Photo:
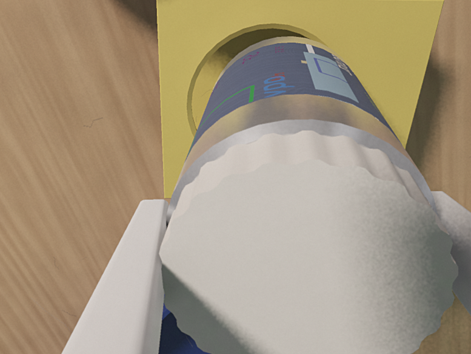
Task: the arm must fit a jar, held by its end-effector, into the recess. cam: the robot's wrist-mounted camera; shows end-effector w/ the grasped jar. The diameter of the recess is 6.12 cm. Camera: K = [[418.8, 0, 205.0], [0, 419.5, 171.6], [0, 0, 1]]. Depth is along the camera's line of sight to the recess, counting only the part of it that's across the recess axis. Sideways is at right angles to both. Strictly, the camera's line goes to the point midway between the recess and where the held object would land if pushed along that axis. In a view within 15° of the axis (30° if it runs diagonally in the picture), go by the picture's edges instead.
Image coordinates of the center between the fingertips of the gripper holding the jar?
(289, 213)

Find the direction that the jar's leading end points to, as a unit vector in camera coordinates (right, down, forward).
[0.13, -0.47, 0.87]

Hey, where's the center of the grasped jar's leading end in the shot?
(283, 111)

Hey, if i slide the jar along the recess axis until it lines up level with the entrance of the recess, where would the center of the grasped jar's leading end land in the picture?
(280, 106)

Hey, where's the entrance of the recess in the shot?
(266, 107)

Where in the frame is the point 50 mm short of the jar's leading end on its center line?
(288, 171)
